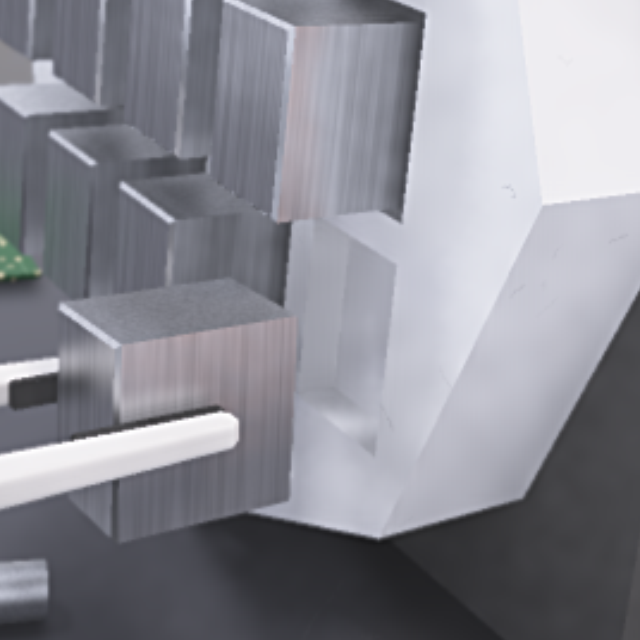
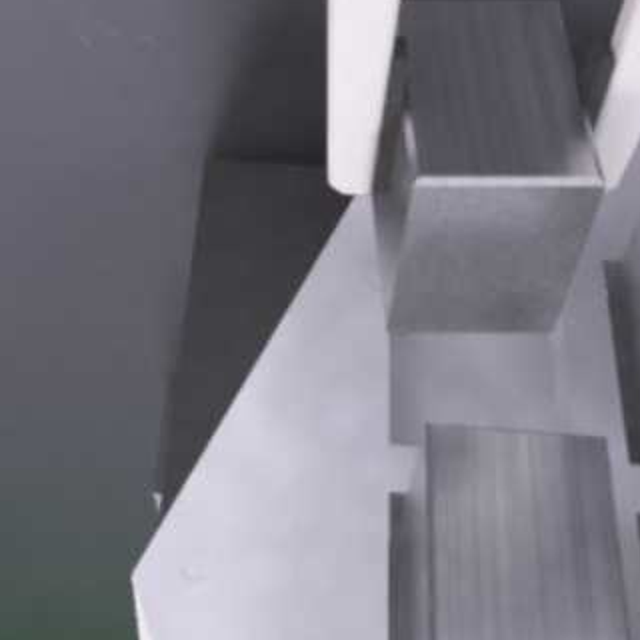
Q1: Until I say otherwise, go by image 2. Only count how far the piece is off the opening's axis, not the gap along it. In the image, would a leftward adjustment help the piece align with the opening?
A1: No
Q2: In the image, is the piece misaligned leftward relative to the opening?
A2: Yes
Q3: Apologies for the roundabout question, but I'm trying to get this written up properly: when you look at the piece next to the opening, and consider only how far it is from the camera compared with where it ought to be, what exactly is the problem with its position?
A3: It's too far from the camera
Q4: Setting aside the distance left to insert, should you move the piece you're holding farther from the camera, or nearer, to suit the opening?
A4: Nearer
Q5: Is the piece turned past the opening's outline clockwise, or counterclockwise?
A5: counterclockwise
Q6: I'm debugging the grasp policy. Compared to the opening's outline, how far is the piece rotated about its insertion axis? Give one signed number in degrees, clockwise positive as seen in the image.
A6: -5.3°
